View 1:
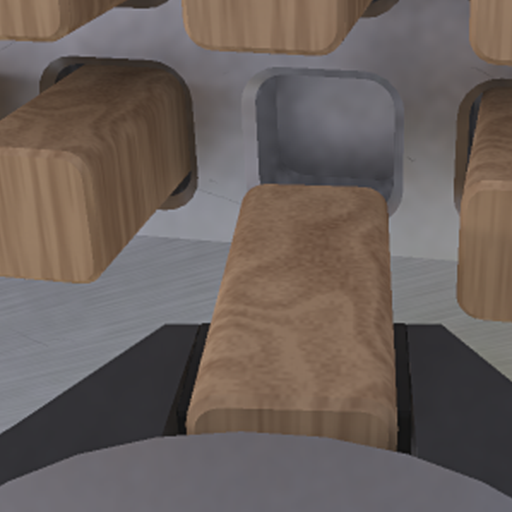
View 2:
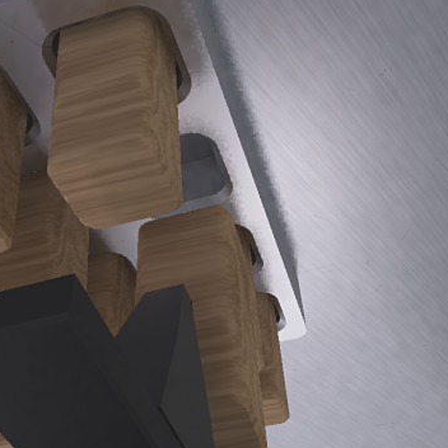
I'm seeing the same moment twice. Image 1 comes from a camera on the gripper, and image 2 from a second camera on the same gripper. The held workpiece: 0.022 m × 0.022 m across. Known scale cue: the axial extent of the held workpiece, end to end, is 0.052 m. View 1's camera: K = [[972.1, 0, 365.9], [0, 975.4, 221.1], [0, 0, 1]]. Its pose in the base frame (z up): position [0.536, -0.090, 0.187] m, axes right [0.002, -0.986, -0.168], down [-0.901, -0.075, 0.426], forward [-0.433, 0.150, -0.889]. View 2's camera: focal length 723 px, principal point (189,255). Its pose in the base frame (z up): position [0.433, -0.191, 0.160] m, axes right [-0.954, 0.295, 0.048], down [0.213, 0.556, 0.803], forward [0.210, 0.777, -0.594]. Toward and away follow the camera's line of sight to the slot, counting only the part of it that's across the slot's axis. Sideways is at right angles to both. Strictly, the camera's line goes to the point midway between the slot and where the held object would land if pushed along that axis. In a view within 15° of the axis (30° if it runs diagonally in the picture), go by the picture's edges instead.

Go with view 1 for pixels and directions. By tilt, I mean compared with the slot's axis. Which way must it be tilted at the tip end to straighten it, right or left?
right

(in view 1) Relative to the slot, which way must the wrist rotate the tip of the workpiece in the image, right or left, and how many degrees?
Right, 9 degrees

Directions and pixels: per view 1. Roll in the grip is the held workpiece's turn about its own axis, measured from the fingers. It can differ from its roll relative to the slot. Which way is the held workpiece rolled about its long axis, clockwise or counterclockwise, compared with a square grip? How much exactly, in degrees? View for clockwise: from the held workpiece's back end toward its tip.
Clockwise, 2°

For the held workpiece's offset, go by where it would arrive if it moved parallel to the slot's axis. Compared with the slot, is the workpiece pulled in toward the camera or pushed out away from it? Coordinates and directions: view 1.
Pushed out

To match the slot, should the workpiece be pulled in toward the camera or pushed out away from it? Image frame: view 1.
Pulled in
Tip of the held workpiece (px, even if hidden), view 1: (314,247)
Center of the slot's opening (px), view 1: (322,148)
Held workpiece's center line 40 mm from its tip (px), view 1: (298,411)
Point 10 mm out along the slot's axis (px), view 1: (310,170)
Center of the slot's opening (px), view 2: (172,178)
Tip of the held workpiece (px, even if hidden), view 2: (193,245)
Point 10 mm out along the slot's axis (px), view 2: (173,207)
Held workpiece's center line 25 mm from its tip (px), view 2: (196,326)
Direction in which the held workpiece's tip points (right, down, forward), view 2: [-0.03, -0.69, 0.72]
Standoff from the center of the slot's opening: 26.9 mm
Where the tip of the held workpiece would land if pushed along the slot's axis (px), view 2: (187,162)
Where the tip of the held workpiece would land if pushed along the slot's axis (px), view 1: (347,179)

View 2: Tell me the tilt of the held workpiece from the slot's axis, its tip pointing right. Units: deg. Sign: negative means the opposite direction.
1
